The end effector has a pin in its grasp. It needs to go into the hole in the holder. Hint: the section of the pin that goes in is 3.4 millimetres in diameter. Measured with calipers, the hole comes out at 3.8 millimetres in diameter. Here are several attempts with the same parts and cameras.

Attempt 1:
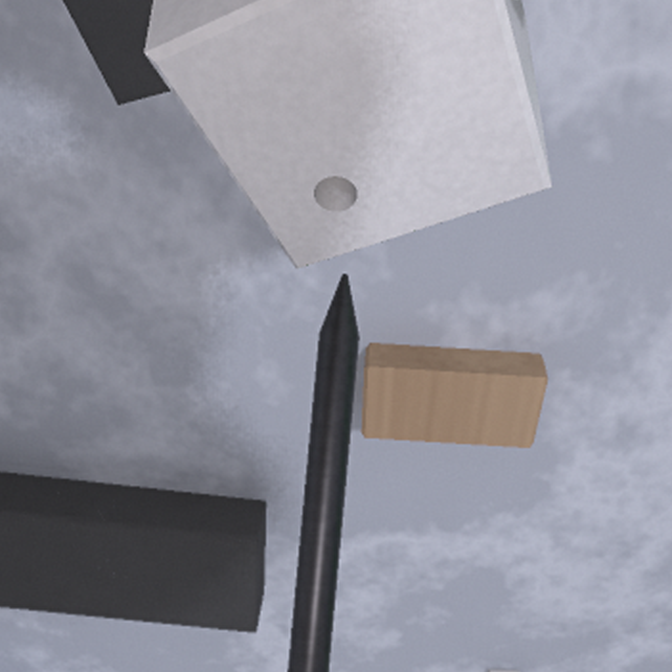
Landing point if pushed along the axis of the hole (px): (345, 205)
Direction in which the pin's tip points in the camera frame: [0.09, -1.00, 0.02]
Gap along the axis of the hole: 8.0 mm

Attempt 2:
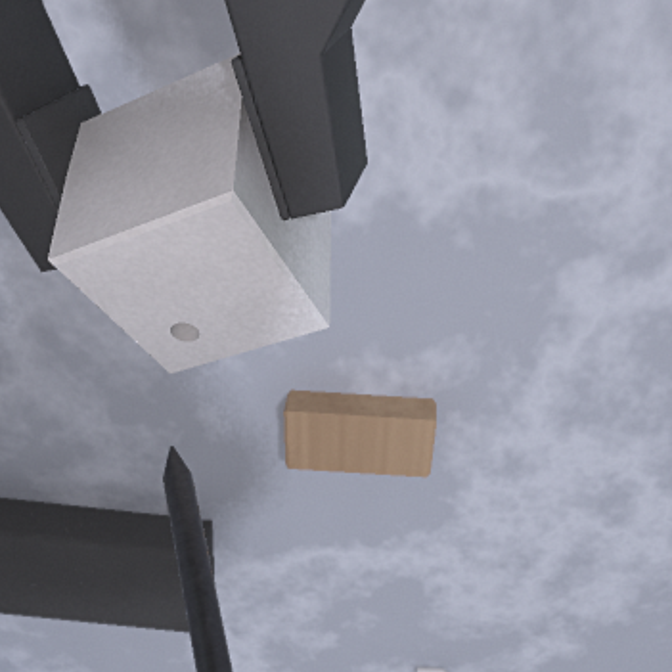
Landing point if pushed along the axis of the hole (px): (185, 332)
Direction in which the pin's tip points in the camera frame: [-0.29, -0.76, 0.59]
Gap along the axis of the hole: 17.4 mm

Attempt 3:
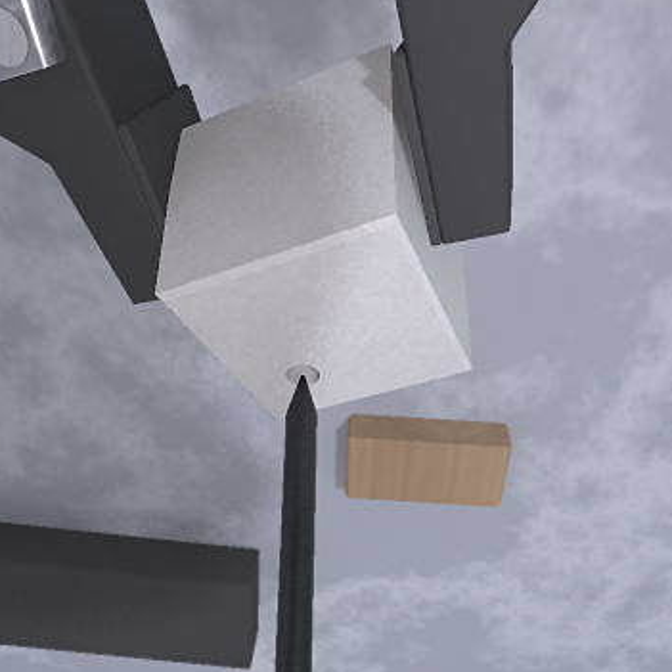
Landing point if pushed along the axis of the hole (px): (303, 375)
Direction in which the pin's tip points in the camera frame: [-0.02, -0.90, 0.44]
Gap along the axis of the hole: 0.2 mm

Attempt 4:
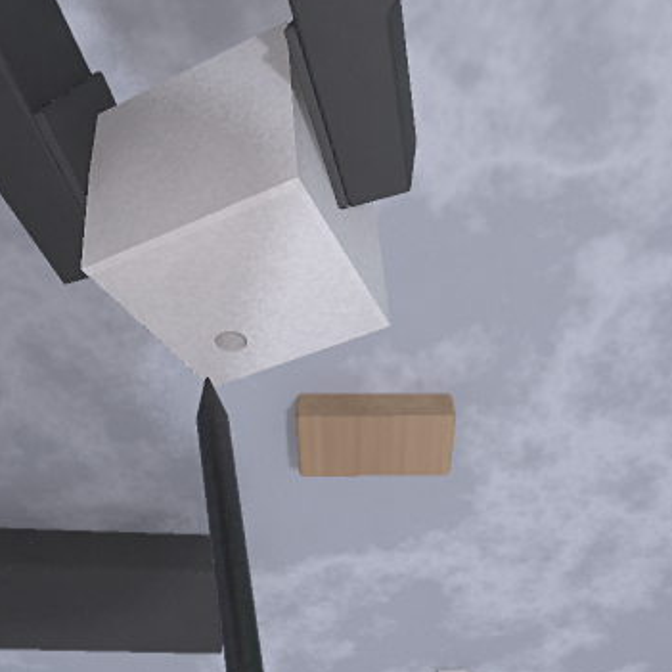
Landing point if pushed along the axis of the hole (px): (207, 324)
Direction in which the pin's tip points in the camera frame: [-0.20, -0.89, 0.41]
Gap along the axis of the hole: 7.6 mm

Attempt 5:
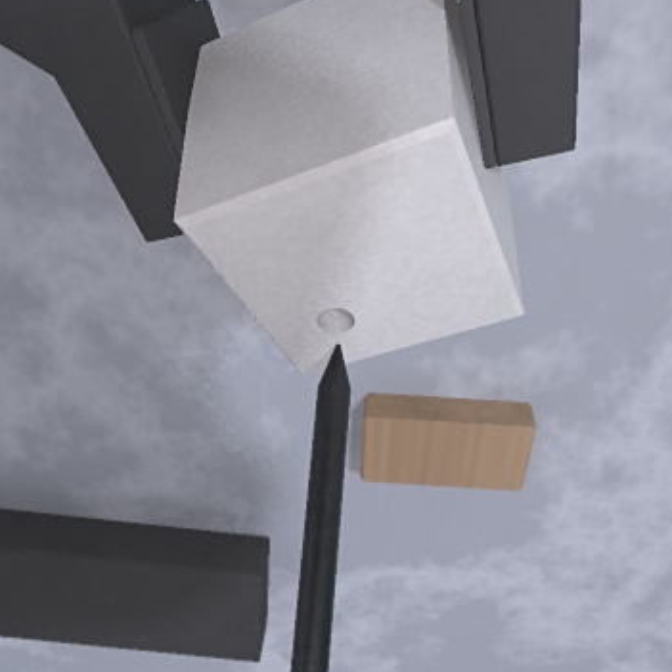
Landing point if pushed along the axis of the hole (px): (338, 343)
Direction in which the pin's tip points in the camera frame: [0.06, -0.94, 0.32]
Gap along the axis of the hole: 0.2 mm

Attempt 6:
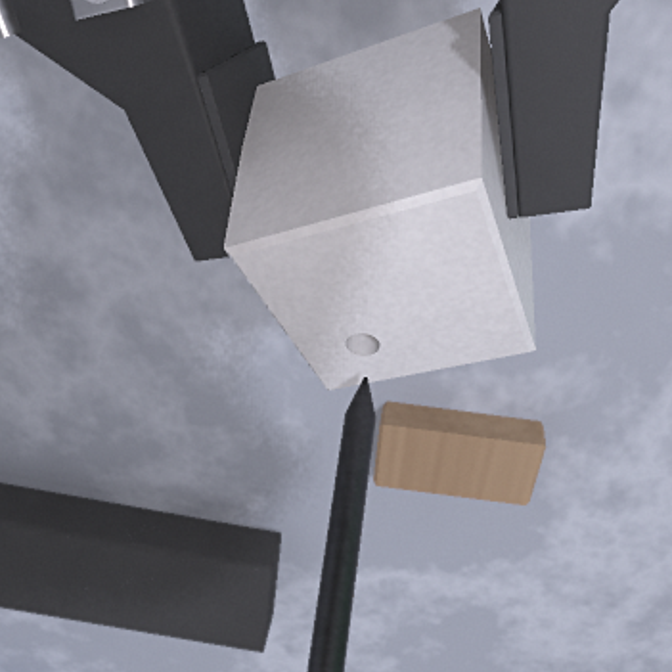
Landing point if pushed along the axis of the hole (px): (366, 361)
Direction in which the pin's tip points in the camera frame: [0.10, -0.89, 0.43]
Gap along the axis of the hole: 2.3 mm

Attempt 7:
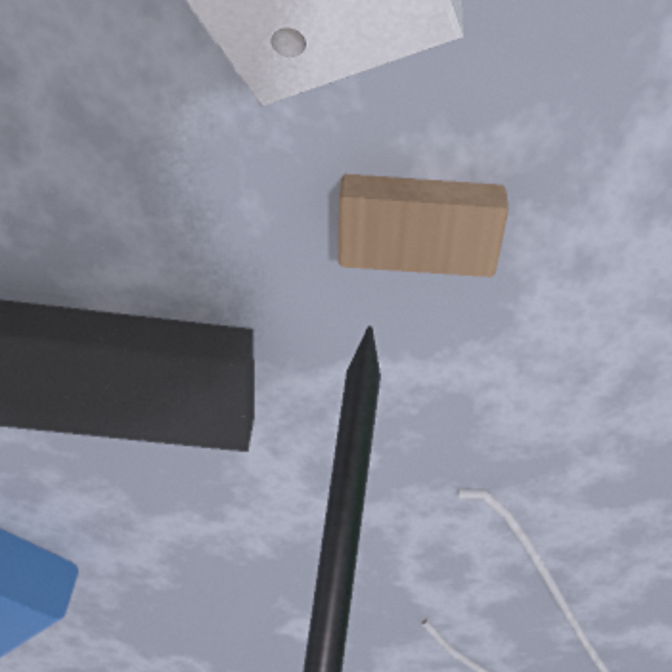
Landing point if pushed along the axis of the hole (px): (366, 50)
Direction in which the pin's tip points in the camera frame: [0.12, -0.96, 0.25]
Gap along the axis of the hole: 33.3 mm
